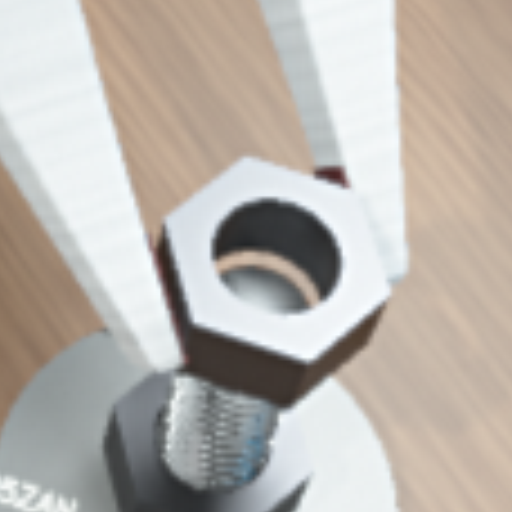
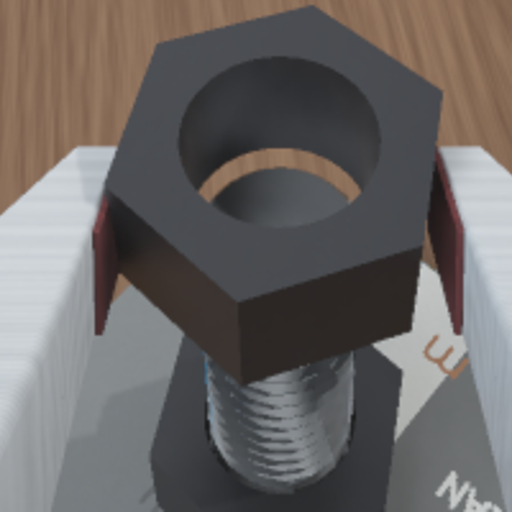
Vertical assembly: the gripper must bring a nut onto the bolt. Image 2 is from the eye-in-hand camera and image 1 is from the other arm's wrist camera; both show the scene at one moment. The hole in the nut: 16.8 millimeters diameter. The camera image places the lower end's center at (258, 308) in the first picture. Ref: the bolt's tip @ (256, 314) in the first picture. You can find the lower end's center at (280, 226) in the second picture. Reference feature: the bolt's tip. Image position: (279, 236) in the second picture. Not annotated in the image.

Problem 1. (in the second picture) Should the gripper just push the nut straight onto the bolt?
Yes. It's lined up and straight, so slide it straight on.

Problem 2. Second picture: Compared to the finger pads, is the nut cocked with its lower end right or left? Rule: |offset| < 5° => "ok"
ok
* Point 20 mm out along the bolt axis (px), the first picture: (283, 236)
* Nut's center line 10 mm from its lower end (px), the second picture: (279, 161)
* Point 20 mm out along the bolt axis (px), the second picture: (280, 99)
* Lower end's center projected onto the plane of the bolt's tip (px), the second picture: (280, 236)
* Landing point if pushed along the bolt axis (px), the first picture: (256, 314)
